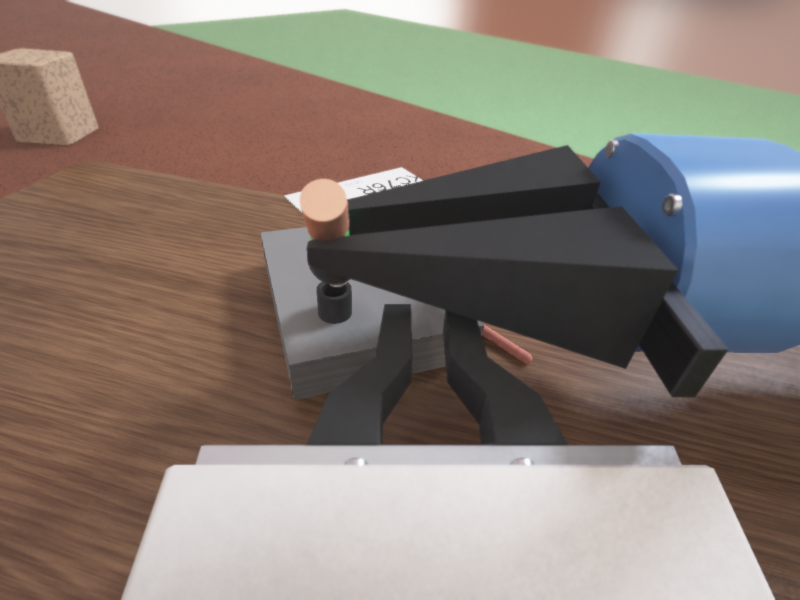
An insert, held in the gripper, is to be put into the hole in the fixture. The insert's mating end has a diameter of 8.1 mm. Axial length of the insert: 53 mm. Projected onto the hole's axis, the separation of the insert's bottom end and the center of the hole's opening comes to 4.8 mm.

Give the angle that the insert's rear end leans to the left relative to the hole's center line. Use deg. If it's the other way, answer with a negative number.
3

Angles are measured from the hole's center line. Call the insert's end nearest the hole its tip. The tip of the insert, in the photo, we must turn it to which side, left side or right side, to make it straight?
left

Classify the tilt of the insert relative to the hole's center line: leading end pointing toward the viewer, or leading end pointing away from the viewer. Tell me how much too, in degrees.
34° away

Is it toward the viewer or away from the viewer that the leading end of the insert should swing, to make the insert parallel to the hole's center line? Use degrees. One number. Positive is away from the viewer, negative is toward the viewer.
-34

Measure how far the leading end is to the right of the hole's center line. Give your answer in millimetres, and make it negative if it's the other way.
1.3

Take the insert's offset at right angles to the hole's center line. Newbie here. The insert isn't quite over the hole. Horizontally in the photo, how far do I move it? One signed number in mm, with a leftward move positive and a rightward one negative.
+1.3 mm

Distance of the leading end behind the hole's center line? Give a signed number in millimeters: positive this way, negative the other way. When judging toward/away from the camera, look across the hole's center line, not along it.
0.6
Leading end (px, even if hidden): (337, 276)
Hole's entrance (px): (334, 288)
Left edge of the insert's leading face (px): (326, 276)
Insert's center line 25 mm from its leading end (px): (332, 247)
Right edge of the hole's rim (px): (346, 288)
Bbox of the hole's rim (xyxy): [321, 281, 346, 296]
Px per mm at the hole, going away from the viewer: 1.8
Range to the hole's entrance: 16.2 cm
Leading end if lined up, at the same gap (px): (333, 277)
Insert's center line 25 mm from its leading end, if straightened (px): (335, 210)
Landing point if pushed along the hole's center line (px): (337, 287)
